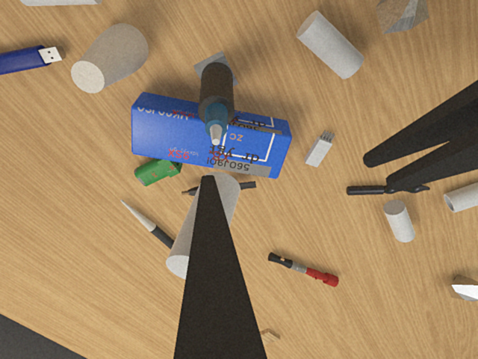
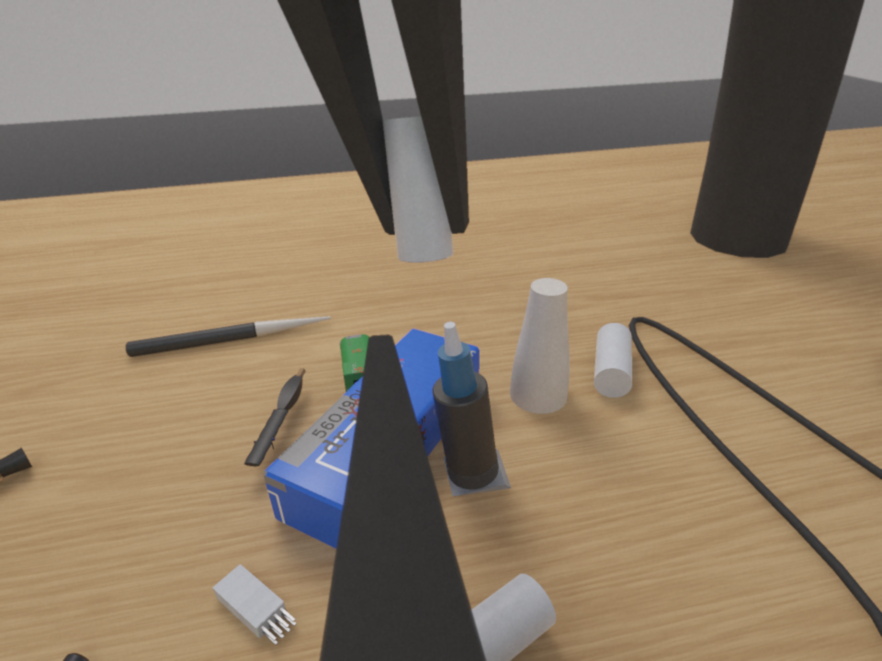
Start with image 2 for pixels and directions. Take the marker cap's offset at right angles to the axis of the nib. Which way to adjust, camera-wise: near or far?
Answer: Far.

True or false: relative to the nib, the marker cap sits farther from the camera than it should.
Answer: False

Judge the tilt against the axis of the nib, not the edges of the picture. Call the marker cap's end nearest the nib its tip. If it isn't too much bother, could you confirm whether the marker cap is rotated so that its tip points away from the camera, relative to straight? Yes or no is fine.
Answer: No

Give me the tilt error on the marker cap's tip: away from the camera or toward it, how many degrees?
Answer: Toward the camera, 14°

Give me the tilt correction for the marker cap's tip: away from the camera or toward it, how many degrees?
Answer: Away from the camera, 14°

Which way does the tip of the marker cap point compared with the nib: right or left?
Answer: Left

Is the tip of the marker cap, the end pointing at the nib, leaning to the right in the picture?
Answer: No

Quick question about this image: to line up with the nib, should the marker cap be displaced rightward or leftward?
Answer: It should be displaced rightward.

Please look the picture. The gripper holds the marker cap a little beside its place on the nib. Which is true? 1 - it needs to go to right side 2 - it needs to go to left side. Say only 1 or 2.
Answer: 1
